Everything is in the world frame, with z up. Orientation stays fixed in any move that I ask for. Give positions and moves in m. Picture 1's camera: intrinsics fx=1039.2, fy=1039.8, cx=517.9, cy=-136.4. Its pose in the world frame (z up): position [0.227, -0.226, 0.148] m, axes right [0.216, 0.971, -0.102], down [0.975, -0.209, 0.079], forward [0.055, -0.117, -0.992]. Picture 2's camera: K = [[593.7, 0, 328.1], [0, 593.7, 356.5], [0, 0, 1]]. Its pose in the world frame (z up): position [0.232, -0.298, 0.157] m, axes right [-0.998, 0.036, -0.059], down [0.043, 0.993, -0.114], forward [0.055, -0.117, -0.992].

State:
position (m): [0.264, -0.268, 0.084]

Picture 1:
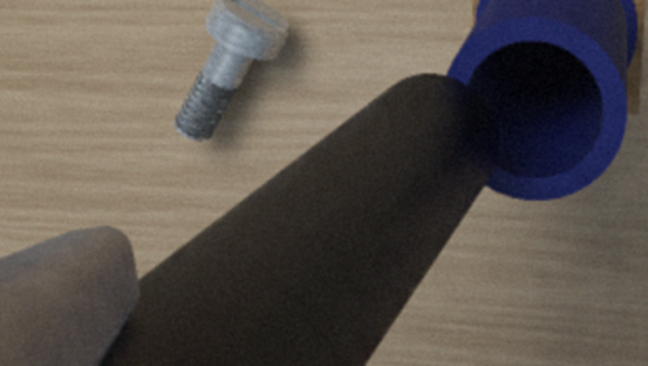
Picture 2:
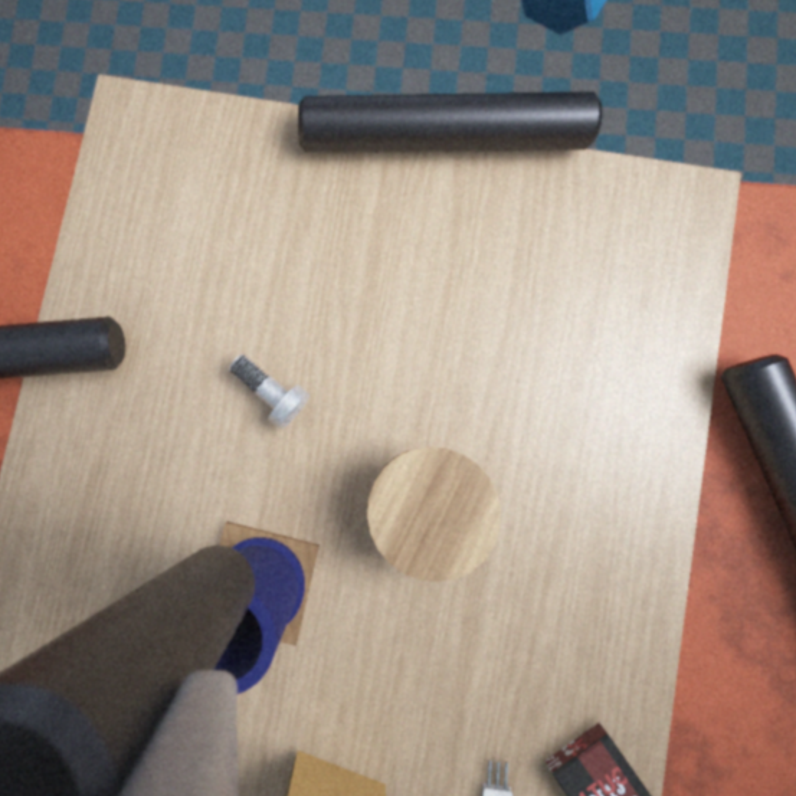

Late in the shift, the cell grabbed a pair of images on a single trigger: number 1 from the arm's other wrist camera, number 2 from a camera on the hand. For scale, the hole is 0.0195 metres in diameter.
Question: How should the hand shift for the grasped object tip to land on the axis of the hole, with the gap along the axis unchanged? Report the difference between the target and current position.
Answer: [-0.001, 0.014, 0.000]
